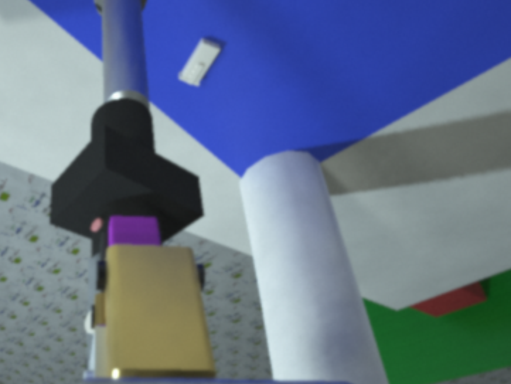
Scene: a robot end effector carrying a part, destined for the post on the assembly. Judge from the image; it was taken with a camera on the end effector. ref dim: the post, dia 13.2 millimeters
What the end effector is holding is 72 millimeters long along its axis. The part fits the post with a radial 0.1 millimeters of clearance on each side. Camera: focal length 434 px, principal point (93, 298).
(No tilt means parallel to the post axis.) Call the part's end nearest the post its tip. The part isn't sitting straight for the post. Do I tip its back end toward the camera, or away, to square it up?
Toward
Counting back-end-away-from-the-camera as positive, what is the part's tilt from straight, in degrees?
2 degrees
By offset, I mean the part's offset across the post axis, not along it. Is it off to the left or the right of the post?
left
